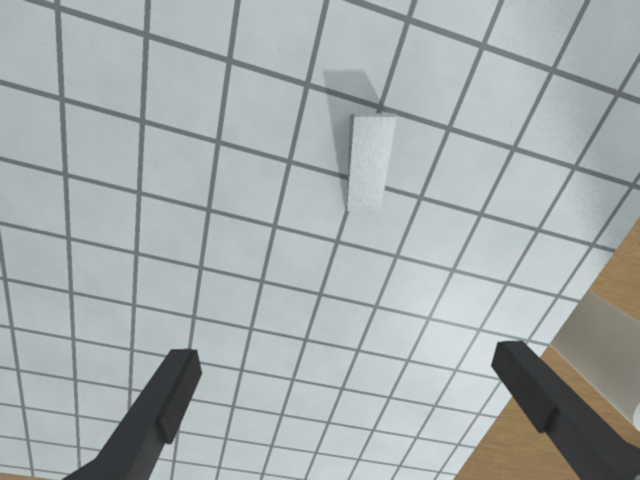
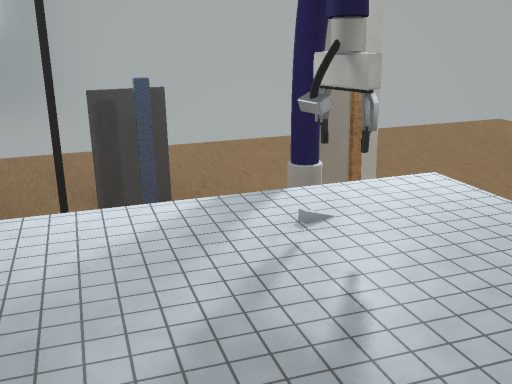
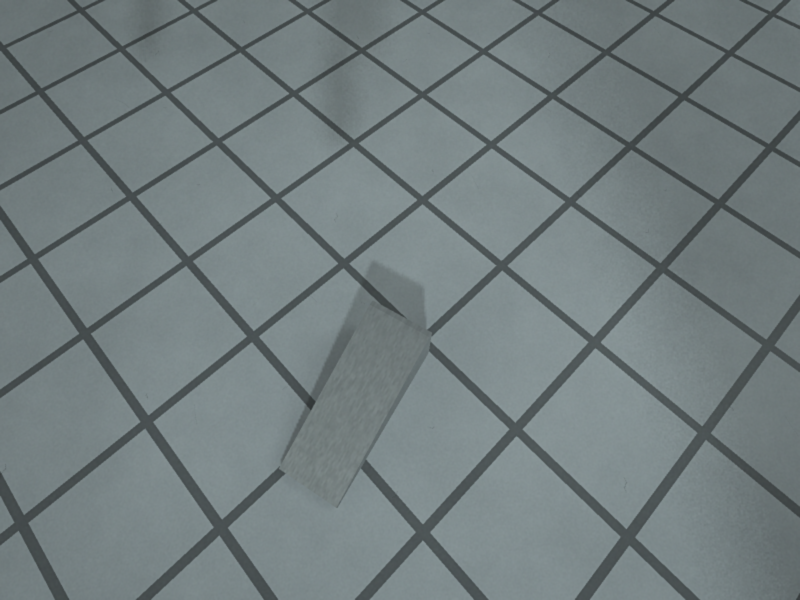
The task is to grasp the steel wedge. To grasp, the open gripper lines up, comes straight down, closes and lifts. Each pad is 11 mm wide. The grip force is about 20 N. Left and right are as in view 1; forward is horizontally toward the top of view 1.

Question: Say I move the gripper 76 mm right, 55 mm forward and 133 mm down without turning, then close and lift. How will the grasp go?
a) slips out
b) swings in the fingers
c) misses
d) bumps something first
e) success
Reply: d

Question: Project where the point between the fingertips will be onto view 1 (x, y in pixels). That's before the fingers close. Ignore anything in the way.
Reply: [440, 146]
